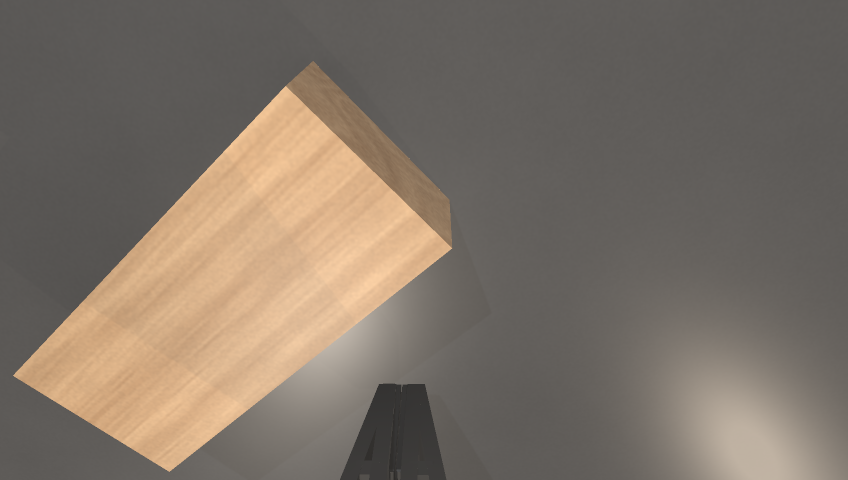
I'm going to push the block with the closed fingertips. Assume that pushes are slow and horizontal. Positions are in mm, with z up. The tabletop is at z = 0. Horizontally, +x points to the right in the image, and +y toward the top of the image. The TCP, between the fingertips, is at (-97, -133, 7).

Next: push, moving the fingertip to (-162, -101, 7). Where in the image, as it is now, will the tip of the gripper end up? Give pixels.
(81, 288)

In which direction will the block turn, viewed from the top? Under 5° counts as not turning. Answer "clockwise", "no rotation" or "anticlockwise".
clockwise

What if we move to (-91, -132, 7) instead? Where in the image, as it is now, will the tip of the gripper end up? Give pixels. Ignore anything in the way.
(432, 408)

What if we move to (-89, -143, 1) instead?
(437, 424)
